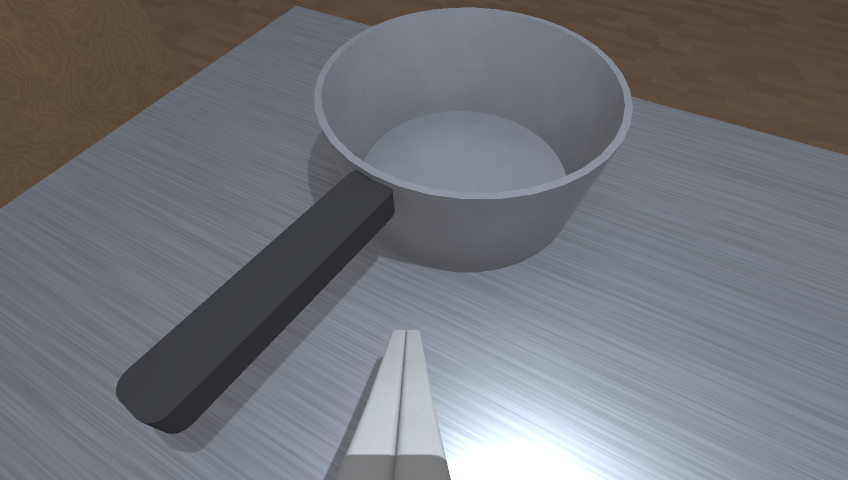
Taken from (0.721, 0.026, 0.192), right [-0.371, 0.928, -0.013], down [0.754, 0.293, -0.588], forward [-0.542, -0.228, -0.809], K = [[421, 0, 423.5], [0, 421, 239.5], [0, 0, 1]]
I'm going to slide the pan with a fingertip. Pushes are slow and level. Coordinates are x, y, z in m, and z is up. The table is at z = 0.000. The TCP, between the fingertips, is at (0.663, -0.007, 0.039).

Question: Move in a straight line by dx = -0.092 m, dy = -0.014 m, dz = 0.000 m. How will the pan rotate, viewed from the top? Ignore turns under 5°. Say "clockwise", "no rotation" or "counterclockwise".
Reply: no rotation

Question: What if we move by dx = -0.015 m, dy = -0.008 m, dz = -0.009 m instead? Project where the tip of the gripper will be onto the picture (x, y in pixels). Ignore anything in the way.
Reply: (402, 307)

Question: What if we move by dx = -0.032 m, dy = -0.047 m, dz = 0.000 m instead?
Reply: (338, 238)

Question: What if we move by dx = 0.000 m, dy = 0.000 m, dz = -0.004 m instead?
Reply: (406, 340)

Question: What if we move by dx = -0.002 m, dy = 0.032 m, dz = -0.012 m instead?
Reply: (485, 371)

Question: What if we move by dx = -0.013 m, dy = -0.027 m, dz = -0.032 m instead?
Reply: (369, 319)

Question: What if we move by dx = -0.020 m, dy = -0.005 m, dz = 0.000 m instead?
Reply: (413, 288)
